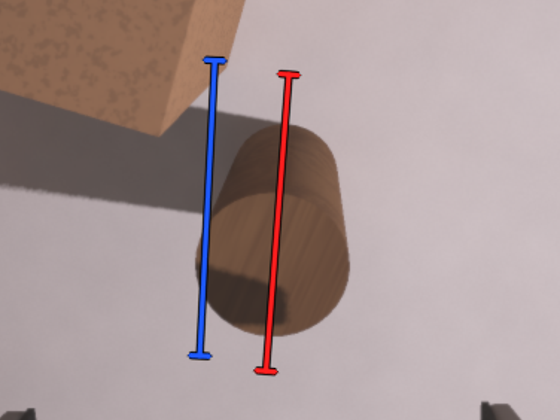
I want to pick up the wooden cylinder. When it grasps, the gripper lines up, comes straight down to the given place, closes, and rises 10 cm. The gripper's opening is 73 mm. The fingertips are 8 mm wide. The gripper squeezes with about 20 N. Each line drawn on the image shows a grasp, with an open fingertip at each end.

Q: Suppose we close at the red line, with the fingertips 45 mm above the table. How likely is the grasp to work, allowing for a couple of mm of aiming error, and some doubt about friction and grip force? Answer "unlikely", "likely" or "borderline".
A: likely
